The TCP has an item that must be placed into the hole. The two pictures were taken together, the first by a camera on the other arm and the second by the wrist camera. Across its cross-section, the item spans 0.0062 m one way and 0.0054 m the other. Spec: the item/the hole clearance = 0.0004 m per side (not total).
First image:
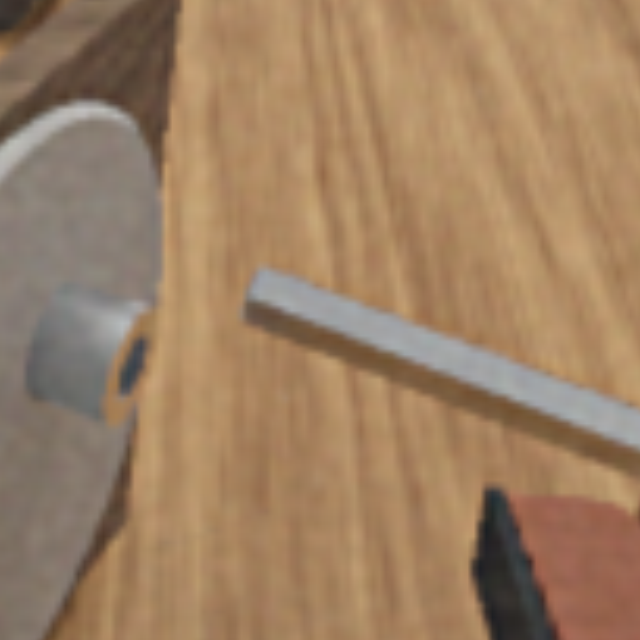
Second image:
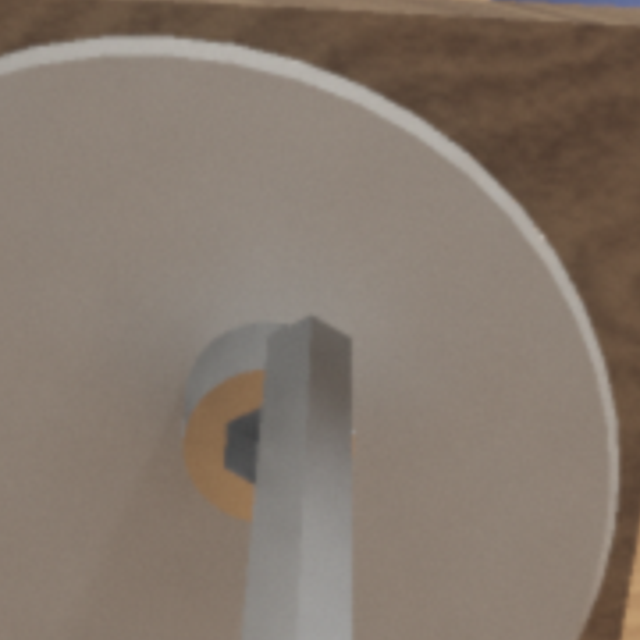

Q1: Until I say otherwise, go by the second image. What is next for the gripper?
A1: Swing the item's back end 3° right, pivoting on its tip. Roll it 2° clockwise, as seen from its back end. Shift the item 3.1 mm left and 11.4 mm farther from the camera. Then slide it straight in.
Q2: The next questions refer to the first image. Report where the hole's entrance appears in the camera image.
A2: (132,367)
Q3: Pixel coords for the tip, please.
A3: (254,292)
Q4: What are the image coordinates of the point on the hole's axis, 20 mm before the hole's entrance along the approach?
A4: (327,436)
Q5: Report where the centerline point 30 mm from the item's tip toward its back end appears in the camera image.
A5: (572,416)
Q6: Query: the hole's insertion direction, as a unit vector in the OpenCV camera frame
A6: [-0.87, -0.32, 0.39]
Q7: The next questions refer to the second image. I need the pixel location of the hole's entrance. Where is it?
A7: (268,447)
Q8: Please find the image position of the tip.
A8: (309,356)
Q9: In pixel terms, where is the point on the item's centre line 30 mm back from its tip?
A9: (298,599)
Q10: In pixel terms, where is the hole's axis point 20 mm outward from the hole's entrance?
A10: (273,586)
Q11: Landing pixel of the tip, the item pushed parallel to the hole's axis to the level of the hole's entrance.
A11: (304,295)
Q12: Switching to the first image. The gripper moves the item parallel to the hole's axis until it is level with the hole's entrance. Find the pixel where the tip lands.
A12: (150,258)
